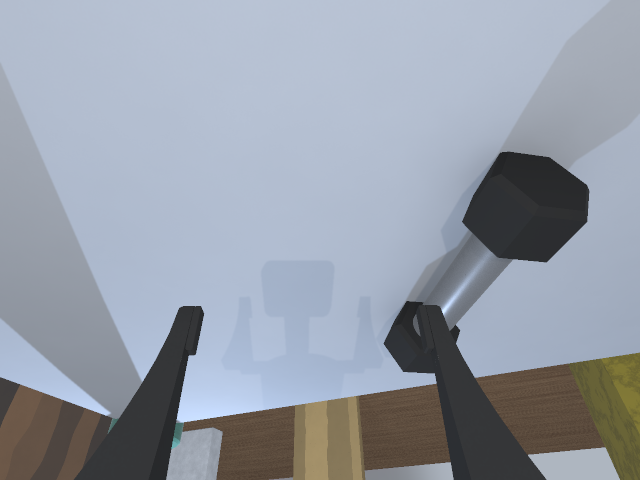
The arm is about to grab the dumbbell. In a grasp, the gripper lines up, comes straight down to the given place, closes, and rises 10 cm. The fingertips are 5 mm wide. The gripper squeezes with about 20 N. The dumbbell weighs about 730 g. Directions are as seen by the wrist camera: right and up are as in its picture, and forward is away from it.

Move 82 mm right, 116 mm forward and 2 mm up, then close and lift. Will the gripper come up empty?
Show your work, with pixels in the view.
Open fingertips: [393, 271] and [502, 271]
Their height above the table: 10 mm
Way in: clear.
The fingers overlap it by 23 mm from their tips.
Width at the pads: 24 mm
Once gripped, the pads press on it about 10° from head-on.
Weight: about 730 g
Center of mass: [461, 286], 0 mm horizontally from the middle of where it's gripped
The pads can hold that.
Answer: No.
